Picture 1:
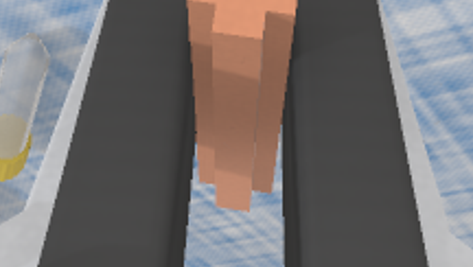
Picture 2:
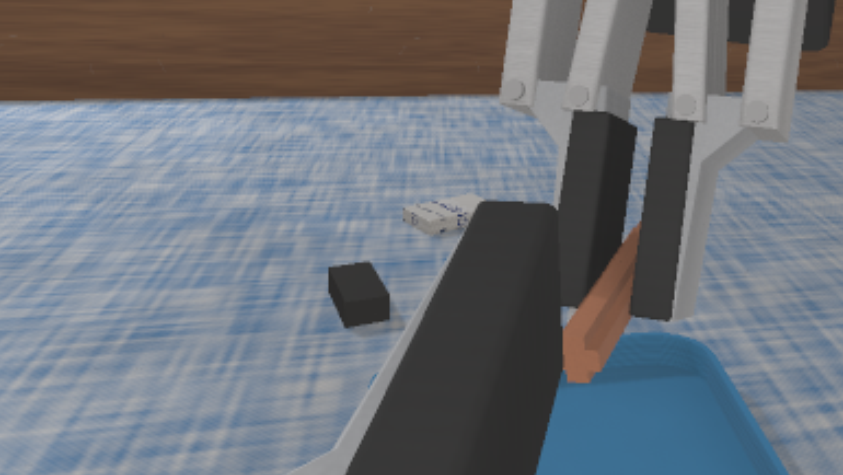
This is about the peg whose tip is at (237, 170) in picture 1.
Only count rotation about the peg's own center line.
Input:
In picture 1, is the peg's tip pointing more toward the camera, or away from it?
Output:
away

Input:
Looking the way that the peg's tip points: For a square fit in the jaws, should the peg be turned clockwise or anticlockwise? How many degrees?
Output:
6° anticlockwise

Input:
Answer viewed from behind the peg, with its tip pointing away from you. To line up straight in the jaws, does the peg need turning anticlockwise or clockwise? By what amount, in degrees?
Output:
6° anticlockwise
